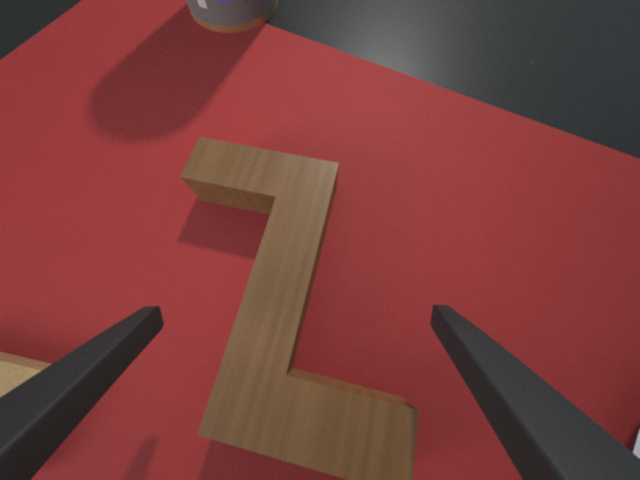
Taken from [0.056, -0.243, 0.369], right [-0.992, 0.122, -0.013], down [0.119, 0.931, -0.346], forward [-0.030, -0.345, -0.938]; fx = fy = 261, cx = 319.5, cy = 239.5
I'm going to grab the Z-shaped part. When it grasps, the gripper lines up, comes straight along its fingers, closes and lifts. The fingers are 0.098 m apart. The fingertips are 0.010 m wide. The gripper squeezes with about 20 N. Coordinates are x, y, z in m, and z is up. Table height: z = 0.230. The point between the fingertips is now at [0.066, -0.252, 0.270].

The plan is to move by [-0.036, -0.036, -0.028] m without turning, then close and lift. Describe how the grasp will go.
A finger hits the Z-shaped part on the way in.

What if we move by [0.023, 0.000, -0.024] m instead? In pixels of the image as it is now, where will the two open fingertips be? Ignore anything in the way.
[141, 325] and [360, 325]

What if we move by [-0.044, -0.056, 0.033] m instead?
[254, 112] and [559, 108]

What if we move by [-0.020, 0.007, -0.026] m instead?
[239, 330] and [457, 329]

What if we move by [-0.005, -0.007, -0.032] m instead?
[210, 305] and [411, 304]

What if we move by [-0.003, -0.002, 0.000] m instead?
[170, 307] and [437, 306]

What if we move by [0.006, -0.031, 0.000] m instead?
[152, 238] and [395, 236]

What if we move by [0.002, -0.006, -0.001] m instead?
[160, 299] and [421, 298]
